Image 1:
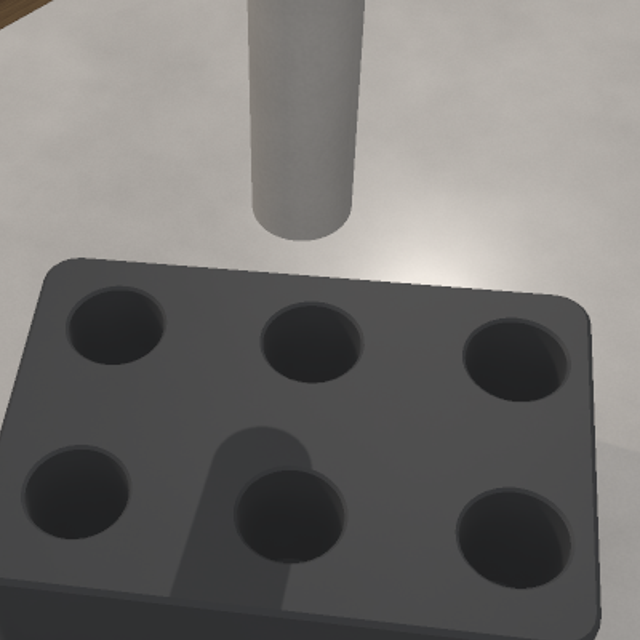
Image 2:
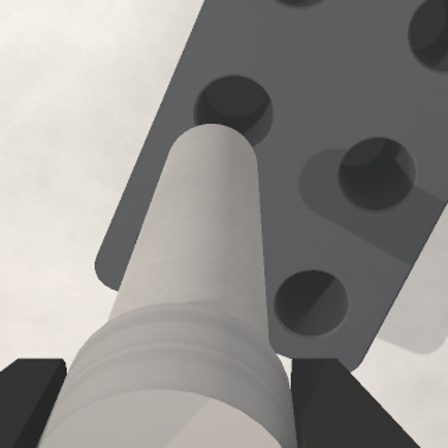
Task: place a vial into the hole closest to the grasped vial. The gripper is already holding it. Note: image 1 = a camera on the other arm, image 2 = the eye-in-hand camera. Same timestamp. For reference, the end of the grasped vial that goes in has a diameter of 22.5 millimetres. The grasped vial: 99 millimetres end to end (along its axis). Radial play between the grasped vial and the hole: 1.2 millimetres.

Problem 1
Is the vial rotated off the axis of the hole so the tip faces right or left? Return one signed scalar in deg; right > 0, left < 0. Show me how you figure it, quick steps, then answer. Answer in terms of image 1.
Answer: Tip at (301, 207)
50 mm back along its center line: (305, 29)
If it were straight, that would be at (305, 29)
The difference has a component of 0.0 px left
At about 5.12 px/mm, that's 0.0 / 5.12 = 0.0 mm
Its tail end leans asin(0.0 / 50) = 0° that way
So: 0
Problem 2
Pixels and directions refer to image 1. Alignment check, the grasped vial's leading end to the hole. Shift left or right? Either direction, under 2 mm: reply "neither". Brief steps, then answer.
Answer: Tip at (301, 207), hole at (311, 341)
Gap along the axis ≈ 44.0 mm
Pushed straight in, it lands at (299, 328)
Its miss has a component of 13.1 px left
Scale that way ≈ 3.96 px/mm
Offset = 13.1 / 3.96 = 3.3 mm
So: right
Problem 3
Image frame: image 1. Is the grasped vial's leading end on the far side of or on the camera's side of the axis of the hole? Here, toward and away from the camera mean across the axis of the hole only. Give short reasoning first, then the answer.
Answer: Image 1: tip at (301, 207), hole at (311, 341)
Image 2: tip at (212, 166), hole at (234, 114)
Let g be the gap along the axis, d the offset away from image 1's camera, and s the offset to the right in image 1
s ≈ -3.3 mm
In image 1 it looks 30.4 mm out along the axis: 0.62 g + 0.79 d + 0.01 s = 30.4
In image 2 it looks -5.0 mm across the axis (right is positive): -0.96 d + 0.28 s = -5.0
Solving: g = 43.7 mm, d = 4.2 mm
So: far side
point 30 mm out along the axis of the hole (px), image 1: (314, 262)
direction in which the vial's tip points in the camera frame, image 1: [0.06, 0.59, 0.81]
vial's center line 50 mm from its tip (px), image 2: (198, 263)
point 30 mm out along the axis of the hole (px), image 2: (233, 142)
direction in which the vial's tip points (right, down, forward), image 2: [0.00, -0.21, 0.98]
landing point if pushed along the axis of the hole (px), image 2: (218, 120)
